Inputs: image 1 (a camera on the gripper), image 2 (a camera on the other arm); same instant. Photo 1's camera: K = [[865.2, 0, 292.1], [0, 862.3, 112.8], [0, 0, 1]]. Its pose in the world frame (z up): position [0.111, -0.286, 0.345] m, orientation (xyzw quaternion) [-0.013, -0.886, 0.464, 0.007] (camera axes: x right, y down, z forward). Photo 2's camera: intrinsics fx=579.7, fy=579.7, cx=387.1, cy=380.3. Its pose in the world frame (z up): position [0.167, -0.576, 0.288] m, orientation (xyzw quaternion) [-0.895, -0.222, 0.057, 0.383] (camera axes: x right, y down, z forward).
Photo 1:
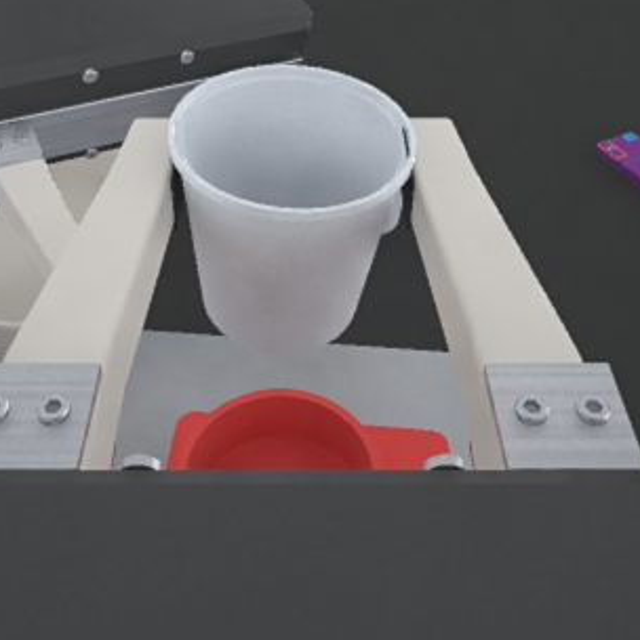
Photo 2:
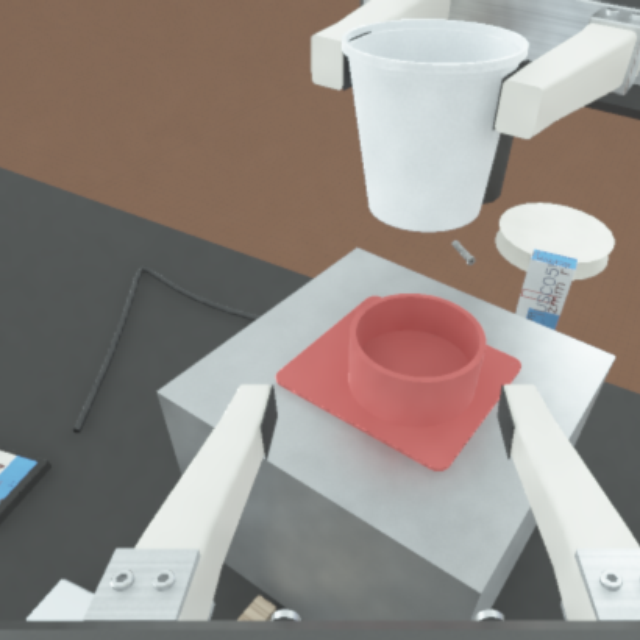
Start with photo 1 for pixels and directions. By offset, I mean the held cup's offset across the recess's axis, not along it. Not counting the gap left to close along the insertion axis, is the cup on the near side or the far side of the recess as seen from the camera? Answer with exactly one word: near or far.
far
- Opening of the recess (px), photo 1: (279,475)
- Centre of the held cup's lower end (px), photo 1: (280,292)
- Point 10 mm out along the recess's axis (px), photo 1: (278,451)
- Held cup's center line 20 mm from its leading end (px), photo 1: (285,225)
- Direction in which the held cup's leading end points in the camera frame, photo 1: [-0.06, 0.82, 0.57]
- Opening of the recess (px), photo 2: (418,334)
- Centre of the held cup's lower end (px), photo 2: (424,204)
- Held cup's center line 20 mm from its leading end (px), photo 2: (428,138)
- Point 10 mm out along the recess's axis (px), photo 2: (420,313)
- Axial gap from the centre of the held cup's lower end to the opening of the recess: 5.7 cm
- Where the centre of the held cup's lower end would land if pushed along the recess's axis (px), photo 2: (407,344)
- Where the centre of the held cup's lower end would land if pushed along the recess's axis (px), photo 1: (281,447)
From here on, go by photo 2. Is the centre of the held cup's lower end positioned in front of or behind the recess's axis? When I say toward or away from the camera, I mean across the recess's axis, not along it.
In front
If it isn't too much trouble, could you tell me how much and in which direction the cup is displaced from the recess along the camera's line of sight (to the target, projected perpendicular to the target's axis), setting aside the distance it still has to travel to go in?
7 mm toward the camera
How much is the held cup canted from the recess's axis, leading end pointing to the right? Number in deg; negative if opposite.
3
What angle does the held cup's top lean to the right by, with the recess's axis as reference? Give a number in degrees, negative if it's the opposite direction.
-3
